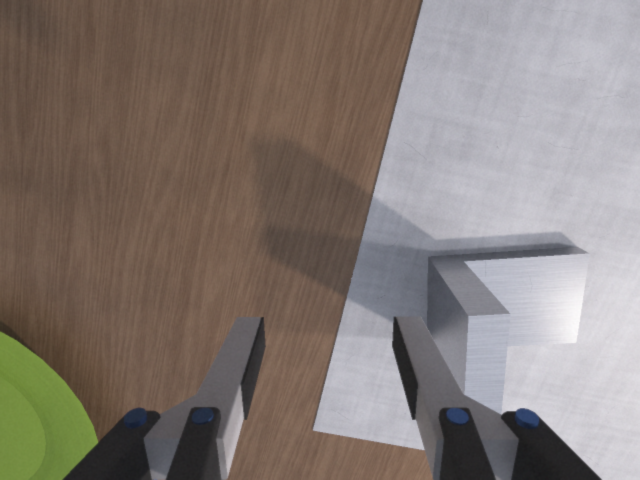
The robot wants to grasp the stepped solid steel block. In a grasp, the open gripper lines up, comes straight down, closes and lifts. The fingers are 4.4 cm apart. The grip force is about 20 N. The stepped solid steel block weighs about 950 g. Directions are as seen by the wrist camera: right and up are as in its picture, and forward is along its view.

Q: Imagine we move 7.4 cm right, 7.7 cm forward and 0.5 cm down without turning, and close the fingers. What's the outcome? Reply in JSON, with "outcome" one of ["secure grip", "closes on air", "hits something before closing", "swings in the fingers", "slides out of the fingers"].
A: {"outcome": "secure grip"}
